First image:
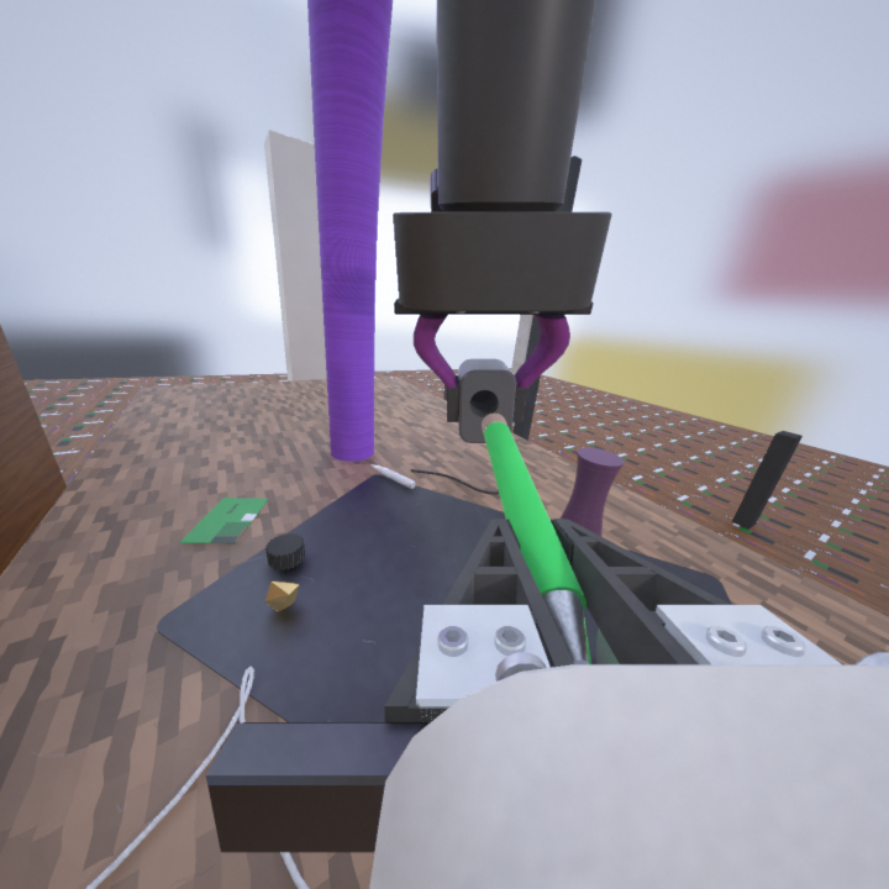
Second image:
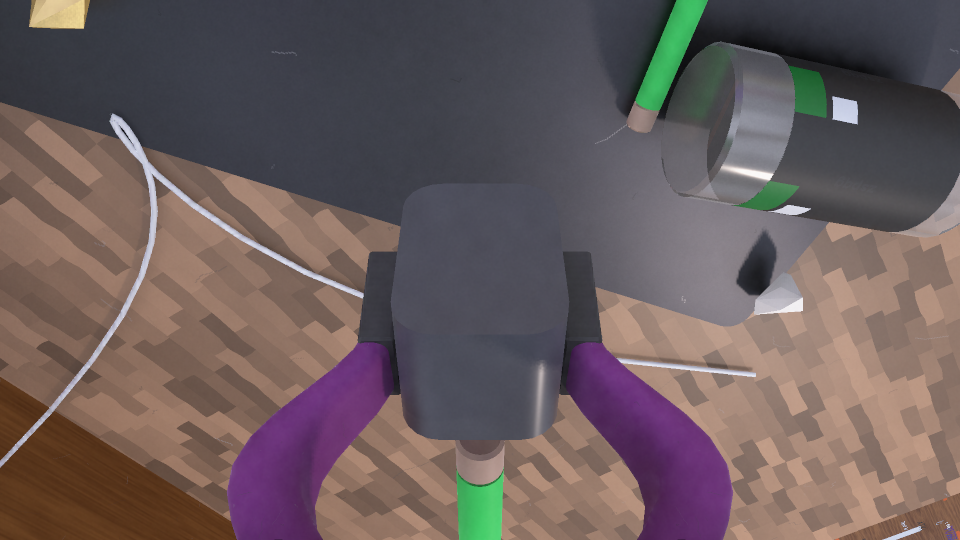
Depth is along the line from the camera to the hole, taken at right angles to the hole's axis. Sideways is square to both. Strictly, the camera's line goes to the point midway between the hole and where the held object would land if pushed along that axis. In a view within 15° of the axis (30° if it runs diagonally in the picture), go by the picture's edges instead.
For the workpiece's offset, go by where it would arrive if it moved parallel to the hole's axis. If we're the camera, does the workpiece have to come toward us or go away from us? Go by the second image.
toward us
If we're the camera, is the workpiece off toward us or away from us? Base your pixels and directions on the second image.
away from us
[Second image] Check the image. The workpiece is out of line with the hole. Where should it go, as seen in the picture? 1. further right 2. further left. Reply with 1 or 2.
2
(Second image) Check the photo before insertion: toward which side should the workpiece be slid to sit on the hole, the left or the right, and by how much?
The left, 1.8 mm
